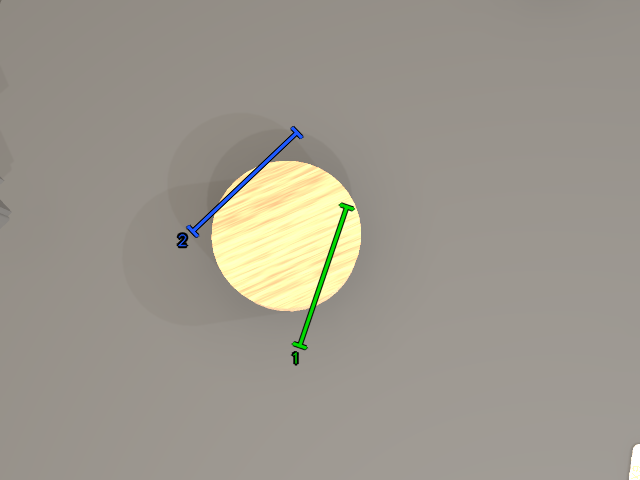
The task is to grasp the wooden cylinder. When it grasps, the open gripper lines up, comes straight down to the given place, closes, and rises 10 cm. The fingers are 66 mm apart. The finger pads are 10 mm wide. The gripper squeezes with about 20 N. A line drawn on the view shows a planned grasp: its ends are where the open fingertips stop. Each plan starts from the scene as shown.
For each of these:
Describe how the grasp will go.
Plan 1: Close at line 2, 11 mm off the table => It slips out as the fingers close.
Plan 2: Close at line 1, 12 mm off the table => A finger hits the wooden cylinder on the way in.
